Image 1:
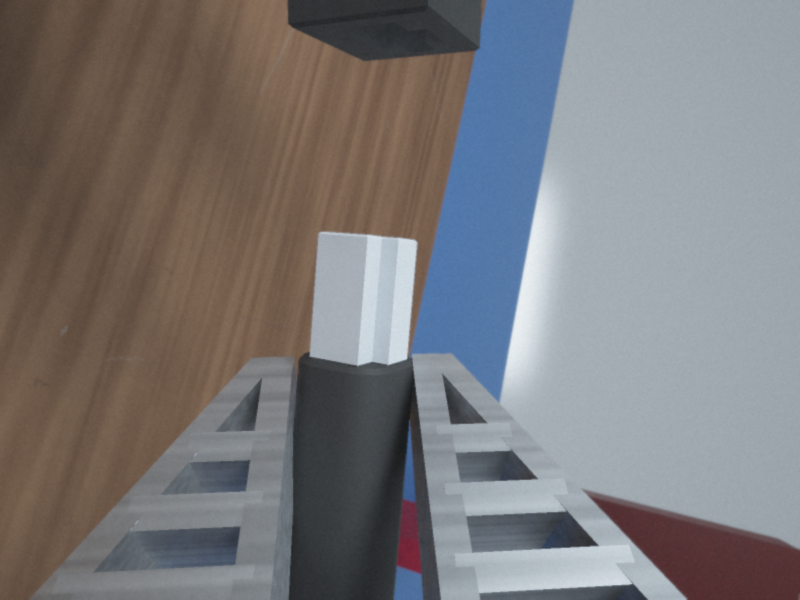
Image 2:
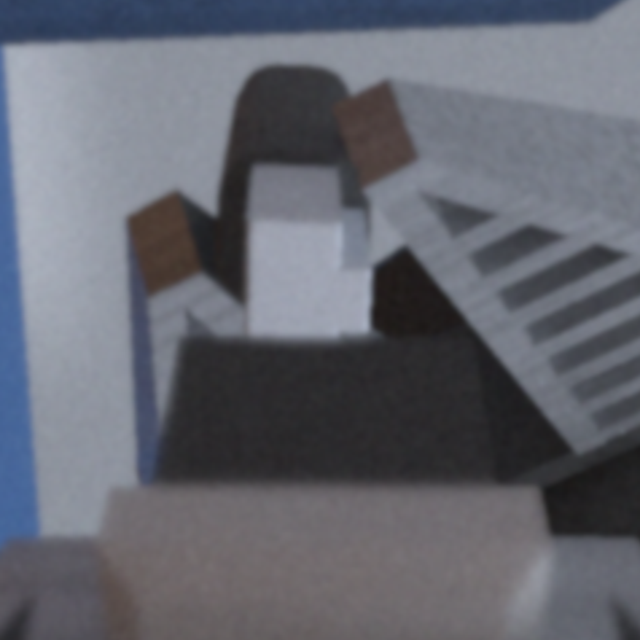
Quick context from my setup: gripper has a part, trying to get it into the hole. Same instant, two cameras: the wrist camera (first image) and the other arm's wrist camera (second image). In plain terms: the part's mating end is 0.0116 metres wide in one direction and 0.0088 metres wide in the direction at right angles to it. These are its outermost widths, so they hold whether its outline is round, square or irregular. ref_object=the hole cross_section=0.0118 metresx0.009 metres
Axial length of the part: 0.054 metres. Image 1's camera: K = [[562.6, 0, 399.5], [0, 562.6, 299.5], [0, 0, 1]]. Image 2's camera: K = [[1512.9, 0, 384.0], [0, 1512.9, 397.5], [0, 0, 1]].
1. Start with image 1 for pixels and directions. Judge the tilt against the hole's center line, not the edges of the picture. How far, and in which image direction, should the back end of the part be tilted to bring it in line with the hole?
4° to the right

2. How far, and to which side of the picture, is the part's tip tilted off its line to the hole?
4° to the right

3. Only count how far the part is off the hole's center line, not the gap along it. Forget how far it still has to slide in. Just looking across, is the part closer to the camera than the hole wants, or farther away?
farther away

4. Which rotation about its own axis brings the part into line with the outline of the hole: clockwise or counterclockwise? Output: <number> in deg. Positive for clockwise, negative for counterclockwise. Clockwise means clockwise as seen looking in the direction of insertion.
2

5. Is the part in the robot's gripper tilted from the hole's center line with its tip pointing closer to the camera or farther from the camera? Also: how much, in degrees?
6 deg farther

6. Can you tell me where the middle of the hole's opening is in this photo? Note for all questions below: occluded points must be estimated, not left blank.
[390, 40]

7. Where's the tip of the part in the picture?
[368, 236]

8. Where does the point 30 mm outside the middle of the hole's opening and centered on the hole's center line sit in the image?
[386, 297]

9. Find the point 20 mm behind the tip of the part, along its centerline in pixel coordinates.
[355, 395]

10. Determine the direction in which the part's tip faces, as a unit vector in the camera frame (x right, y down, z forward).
[0.08, -0.99, -0.08]

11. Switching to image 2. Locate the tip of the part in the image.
[292, 298]

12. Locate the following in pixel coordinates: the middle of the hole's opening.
[325, 461]

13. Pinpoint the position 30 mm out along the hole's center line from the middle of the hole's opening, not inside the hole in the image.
[326, 249]

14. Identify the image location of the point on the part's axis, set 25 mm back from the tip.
[293, 202]

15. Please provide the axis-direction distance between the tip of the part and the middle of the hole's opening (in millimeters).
22.5

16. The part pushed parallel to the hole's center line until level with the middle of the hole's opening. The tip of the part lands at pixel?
[283, 467]

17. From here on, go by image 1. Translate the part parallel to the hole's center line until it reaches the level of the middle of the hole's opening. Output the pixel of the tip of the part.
[369, 41]

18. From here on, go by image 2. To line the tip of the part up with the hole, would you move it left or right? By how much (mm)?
2.4 mm right

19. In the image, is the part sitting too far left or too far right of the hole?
Left
